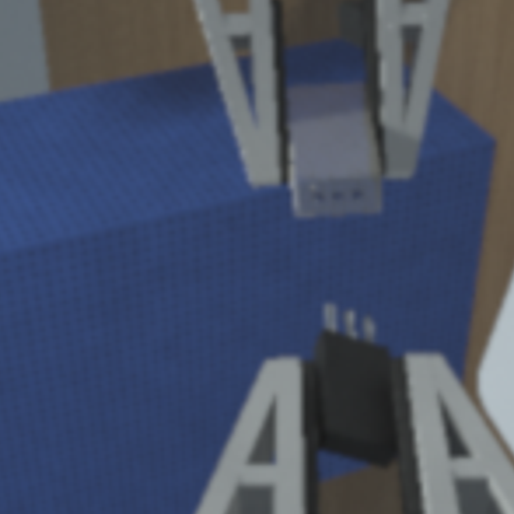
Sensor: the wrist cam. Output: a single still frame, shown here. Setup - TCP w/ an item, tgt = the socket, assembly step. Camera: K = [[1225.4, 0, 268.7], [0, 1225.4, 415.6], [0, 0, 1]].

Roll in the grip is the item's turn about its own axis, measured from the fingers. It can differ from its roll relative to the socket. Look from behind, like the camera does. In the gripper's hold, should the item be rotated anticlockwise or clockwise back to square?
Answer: It should be rotated anticlockwise by 24 degrees.
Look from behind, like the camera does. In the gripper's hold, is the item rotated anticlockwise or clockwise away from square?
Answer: It's rotated clockwise by 24 degrees.
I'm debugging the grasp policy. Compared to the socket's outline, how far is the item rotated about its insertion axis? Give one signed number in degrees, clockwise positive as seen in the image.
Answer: 24°
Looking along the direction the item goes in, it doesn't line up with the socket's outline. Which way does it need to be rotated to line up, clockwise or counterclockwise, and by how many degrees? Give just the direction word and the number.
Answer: counterclockwise 24
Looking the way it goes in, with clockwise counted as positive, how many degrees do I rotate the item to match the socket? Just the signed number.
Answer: -24
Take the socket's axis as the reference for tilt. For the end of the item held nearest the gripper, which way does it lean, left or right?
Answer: left
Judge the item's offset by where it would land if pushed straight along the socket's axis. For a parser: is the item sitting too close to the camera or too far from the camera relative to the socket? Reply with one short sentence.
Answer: It is too far from the camera.
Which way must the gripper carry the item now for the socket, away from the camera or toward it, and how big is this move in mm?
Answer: Toward the camera, 5.0 mm.
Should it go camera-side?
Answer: Yes.
